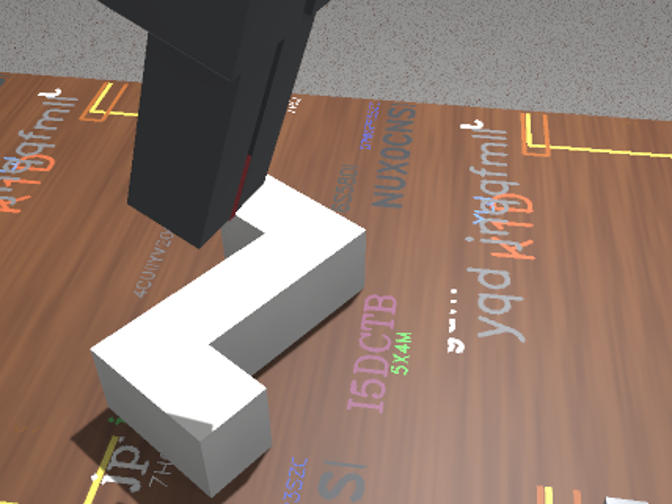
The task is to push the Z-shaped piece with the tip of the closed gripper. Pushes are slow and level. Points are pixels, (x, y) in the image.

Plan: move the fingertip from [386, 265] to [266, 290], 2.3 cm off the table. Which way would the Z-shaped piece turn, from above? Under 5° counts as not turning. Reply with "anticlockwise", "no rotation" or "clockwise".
anticlockwise
